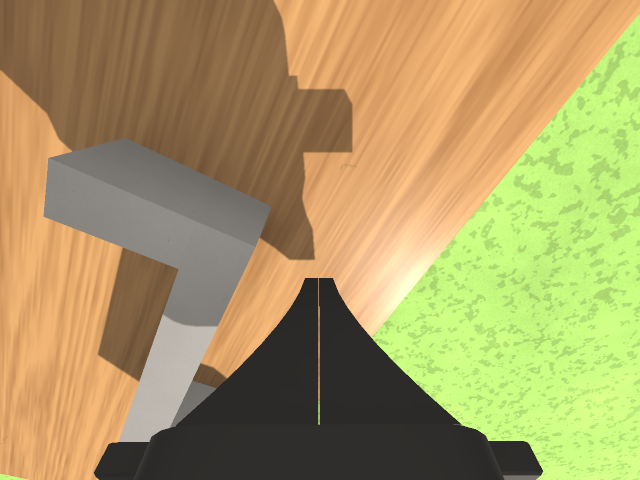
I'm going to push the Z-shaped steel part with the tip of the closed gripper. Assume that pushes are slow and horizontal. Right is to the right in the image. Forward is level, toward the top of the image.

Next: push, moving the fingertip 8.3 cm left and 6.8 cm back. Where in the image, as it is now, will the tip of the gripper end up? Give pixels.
[147, 402]

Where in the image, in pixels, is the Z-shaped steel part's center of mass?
[186, 340]

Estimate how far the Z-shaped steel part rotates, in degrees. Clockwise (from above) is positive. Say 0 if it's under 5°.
16

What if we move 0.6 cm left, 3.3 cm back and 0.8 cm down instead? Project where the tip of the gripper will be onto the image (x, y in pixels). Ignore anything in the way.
[306, 336]

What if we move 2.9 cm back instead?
[319, 344]
